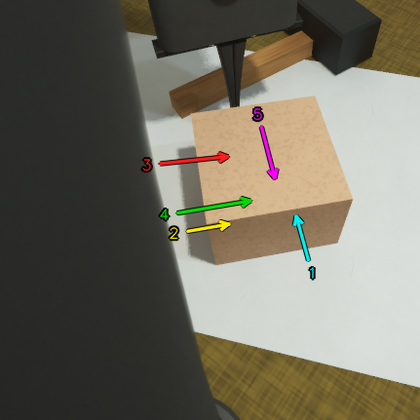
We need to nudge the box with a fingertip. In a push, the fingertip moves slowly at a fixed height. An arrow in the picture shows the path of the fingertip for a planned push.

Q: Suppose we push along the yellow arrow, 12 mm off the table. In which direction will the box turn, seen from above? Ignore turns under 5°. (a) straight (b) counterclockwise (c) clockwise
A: b
